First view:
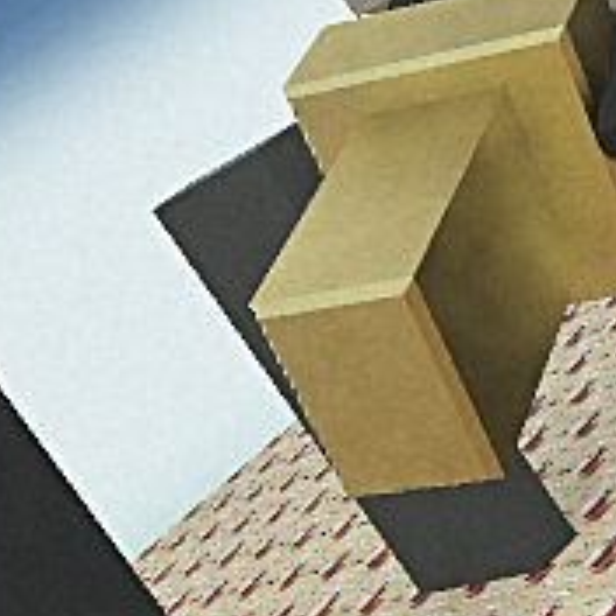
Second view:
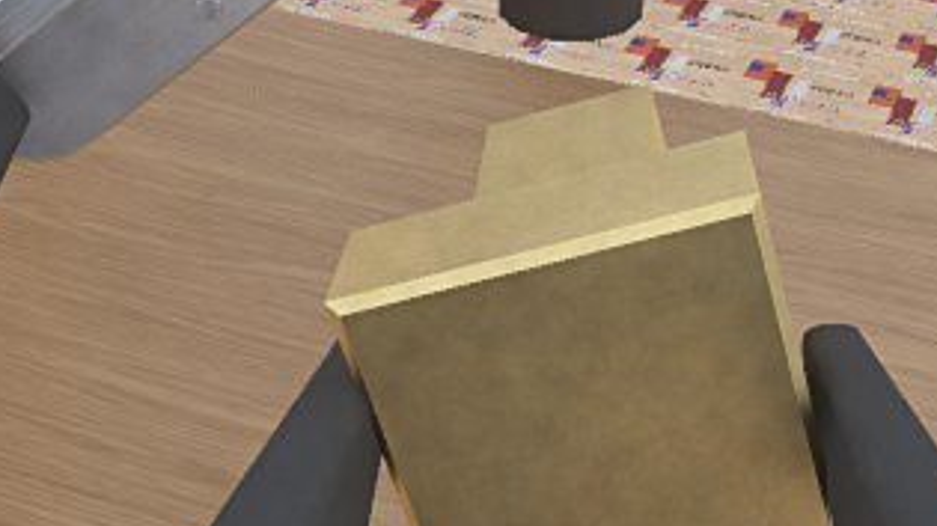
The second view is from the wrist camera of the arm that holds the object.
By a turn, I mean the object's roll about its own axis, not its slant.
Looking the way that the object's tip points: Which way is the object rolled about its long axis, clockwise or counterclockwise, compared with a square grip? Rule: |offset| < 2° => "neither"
counterclockwise
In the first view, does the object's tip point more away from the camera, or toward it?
toward
